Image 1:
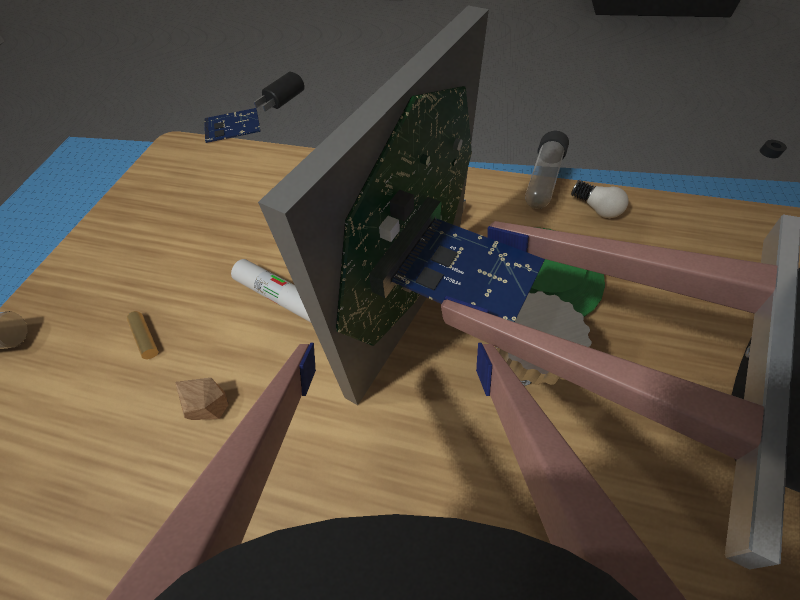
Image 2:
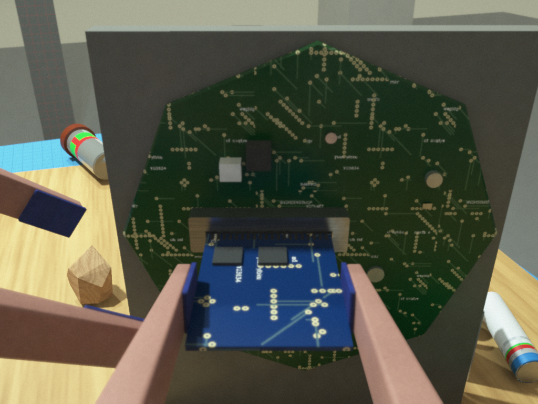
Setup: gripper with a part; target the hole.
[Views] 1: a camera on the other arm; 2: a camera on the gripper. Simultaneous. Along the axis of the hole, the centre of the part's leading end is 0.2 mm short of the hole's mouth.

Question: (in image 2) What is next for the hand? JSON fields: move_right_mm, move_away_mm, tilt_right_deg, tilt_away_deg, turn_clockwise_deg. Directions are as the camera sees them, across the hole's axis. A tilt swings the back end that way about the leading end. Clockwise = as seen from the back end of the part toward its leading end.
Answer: {"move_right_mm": 0.0, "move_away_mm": 0.0, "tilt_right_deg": 0, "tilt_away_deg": 0, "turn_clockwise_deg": 0}
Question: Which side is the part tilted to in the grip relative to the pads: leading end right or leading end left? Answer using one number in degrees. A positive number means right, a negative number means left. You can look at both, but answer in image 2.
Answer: 0.0
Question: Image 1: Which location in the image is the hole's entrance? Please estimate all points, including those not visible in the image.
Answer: [414, 248]
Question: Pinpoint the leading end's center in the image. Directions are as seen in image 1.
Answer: [414, 248]
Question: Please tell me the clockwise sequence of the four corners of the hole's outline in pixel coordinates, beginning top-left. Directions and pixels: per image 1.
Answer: [435, 216], [435, 220], [390, 282], [390, 279]
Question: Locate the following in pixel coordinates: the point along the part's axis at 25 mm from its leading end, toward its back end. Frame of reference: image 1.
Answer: [464, 268]
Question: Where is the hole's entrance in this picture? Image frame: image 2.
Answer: [269, 235]
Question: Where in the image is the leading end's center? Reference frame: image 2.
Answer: [269, 235]
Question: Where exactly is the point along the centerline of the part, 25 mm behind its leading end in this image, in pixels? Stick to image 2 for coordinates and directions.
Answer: [269, 279]
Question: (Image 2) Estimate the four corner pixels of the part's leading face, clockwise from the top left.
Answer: [207, 233], [330, 233], [329, 237], [208, 237]
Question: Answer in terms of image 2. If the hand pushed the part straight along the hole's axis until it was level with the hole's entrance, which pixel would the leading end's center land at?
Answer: [268, 235]
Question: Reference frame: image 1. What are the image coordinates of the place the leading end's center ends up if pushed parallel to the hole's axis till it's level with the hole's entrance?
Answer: [414, 248]
